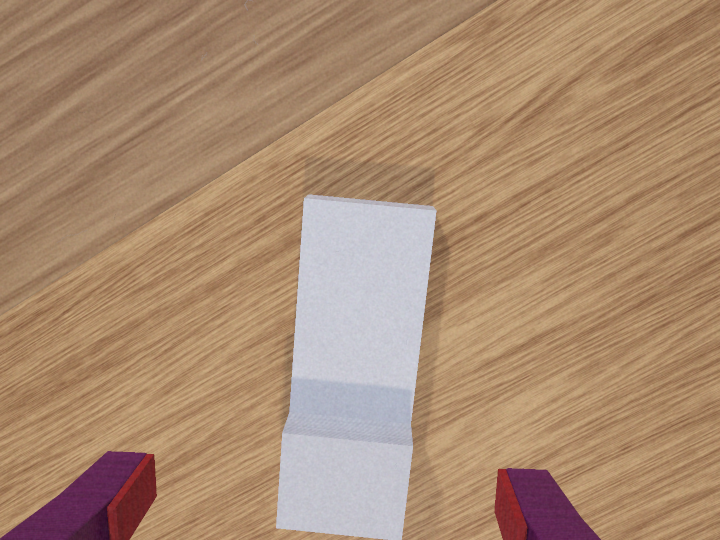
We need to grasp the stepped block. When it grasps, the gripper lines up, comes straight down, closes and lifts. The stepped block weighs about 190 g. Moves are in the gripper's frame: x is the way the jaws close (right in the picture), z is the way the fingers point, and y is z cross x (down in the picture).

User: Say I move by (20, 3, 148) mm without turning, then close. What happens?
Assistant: A finger hits the stepped block on the way in.

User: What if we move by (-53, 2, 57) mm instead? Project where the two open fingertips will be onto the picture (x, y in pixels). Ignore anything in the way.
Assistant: (60, 372) and (292, 381)

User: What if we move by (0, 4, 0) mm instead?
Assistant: (157, 491) and (494, 506)

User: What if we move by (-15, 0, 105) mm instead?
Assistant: (218, 323) and (405, 330)
